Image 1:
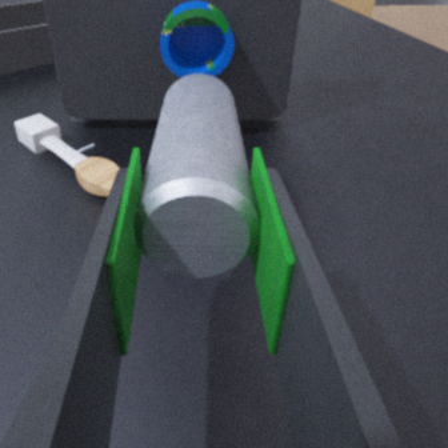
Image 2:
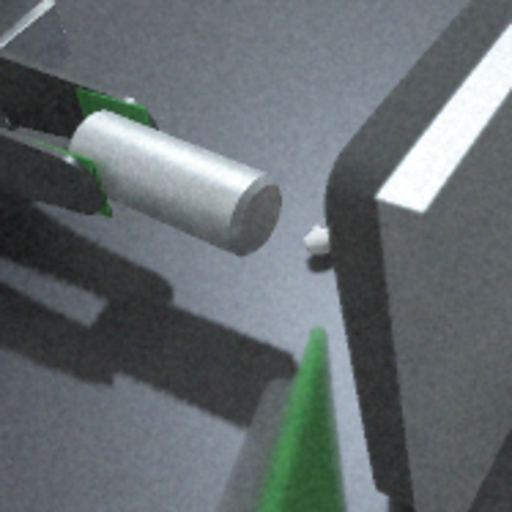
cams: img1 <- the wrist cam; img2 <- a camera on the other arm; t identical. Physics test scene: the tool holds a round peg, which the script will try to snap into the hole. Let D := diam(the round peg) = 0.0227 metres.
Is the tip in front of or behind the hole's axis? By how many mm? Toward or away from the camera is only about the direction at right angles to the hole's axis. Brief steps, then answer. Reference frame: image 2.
Image 2: tip at (261, 218), hole at (388, 238)
Image 1: tip at (199, 105), hole at (197, 46)
Let g be the gap along the axis, d the offset away from image 2's camera, and s the offset downward in image 2
s ≈ 5.4 mm
In image 2 it looks 33.0 mm out along the axis: 0.93 g - 0.37 d = 33.0
In image 1 it looks 18.9 mm out along the axis: 0.28 g + 0.69 d + 0.66 s = 18.9
Solving: g = 38.2 mm, d = 6.7 mm
Final answer: Behind, 6.7 mm
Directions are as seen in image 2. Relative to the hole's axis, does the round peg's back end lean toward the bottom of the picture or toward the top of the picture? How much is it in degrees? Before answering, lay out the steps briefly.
Tip at (261, 218)
50 mm back along its center line: (119, 158)
If it were straight, that would be at (117, 169)
The difference has a component of 10.6 px toward the top of the picture
At about 3.56 px/mm, that's 10.6 / 3.56 = 3.0 mm
Its back end leans asin(3.0 / 50) = 3° that way, so its tip points toward the bottom of the picture
Final answer: Up, 3°
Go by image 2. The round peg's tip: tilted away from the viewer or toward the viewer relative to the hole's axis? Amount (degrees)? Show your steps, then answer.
Tip at (261, 218)
50 mm back along its center line: (119, 158)
If it were straight, that would be at (117, 169)
The difference has a component of 1.9 px toward the viewer
At about 2.16 px/mm, that's 1.9 / 2.16 = 0.9 mm
Its back end leans asin(0.9 / 50) = 1° that way, so its tip points away from the viewer
Final answer: Away, 1°
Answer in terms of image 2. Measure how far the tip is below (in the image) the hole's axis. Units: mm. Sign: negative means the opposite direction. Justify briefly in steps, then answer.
Tip at (261, 218), hole at (388, 238)
Gap along the axis ≈ 38.3 mm
Pushed straight in, it lands at (391, 263)
Its miss has a component of 22.6 px toward the bottom of the picture
Scale that way ≈ 4.17 px/mm
Offset = 22.6 / 4.17 = 5.4 mm
Final answer: +5.4
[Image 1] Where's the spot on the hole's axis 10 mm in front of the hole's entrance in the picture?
(197, 53)
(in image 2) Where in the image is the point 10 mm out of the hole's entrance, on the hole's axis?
(352, 226)
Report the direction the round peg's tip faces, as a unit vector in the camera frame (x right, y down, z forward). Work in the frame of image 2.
[0.90, 0.36, -0.24]
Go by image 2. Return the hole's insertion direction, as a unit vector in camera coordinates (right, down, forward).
[0.92, 0.30, -0.26]
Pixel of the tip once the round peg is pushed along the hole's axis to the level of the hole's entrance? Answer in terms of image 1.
(196, 66)
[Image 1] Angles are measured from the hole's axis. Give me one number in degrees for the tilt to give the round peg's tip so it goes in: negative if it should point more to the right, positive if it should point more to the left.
+2°
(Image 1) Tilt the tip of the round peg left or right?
Left
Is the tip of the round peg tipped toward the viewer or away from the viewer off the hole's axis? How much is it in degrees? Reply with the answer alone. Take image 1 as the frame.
Away, 3°
